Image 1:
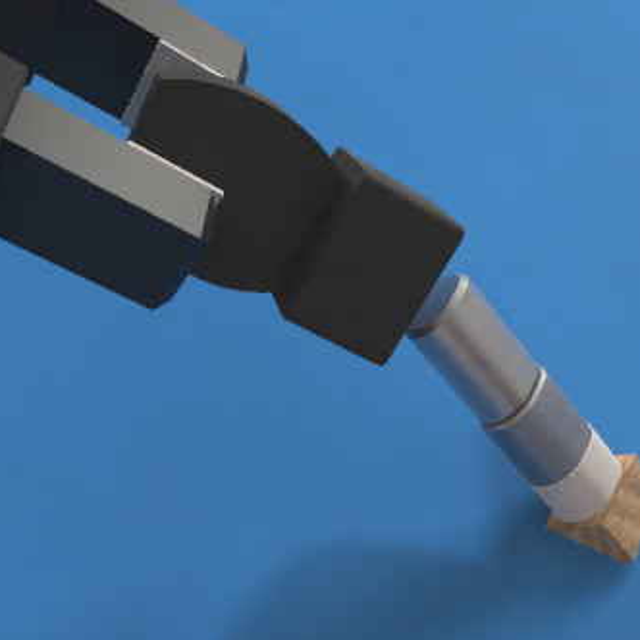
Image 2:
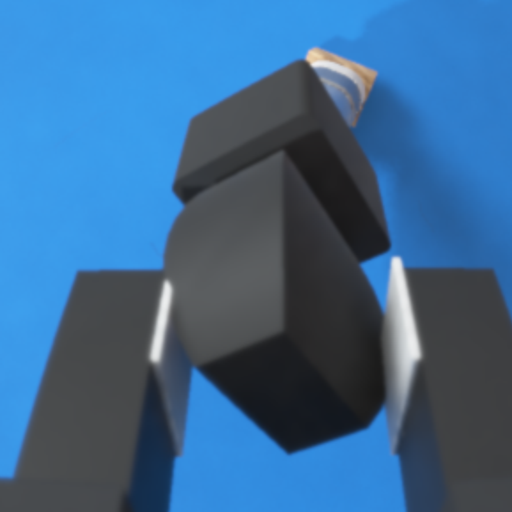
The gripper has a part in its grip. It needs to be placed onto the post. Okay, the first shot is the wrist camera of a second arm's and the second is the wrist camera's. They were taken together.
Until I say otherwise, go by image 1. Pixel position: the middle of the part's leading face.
(406, 282)
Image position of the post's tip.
(433, 301)
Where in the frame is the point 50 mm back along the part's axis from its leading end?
(137, 135)
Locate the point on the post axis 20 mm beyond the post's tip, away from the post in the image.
(360, 214)
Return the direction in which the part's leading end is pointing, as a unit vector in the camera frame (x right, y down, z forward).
[0.86, 0.34, 0.38]
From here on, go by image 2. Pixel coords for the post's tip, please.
(295, 131)
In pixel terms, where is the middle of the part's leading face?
(285, 149)
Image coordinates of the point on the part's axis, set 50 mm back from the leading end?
(286, 395)
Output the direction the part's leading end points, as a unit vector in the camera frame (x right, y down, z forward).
[-0.03, -0.69, 0.72]
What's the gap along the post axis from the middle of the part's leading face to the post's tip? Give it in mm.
5 mm
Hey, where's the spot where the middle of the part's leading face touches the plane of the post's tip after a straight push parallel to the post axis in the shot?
(291, 142)
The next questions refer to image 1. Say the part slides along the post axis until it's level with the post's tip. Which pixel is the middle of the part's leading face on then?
(424, 304)
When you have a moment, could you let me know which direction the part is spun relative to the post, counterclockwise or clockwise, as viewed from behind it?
Clockwise
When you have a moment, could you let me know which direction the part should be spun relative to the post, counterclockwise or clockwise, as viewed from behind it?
Counterclockwise
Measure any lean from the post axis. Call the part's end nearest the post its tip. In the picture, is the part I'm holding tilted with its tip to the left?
No
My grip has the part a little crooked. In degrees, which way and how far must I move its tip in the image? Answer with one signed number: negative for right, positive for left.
19.2°
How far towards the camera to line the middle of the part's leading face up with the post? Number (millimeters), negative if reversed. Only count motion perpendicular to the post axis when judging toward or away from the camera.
+2
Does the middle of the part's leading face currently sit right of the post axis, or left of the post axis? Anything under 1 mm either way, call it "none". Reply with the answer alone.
Left
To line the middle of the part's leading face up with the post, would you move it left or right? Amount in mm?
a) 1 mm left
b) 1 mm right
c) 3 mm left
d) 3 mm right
b
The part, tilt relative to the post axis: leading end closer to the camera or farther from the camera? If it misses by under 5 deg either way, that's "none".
none
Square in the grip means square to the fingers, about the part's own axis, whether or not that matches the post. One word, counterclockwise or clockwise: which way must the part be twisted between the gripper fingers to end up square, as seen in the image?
clockwise
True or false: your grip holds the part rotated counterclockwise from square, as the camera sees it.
True
